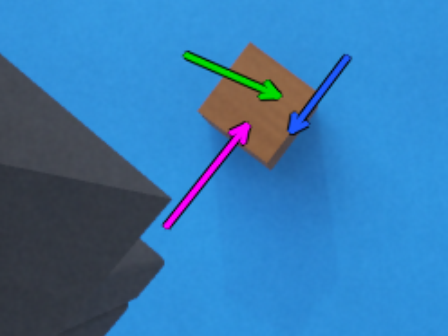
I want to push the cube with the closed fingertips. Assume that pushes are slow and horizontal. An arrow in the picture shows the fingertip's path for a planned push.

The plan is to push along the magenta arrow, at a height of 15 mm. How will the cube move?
It slides along with almost no turn.
